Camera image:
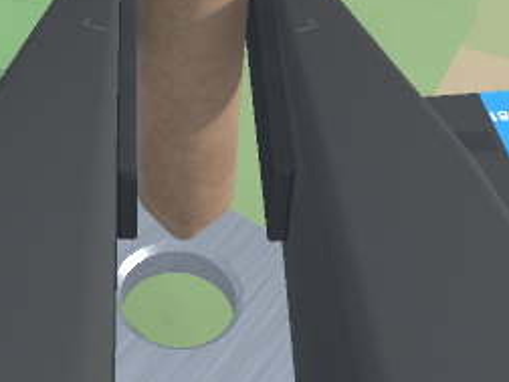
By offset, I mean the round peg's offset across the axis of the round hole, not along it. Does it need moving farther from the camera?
No.
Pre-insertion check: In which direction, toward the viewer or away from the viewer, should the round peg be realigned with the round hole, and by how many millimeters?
Toward the viewer, 1 mm
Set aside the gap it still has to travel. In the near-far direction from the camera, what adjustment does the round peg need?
Move it nearer the camera.
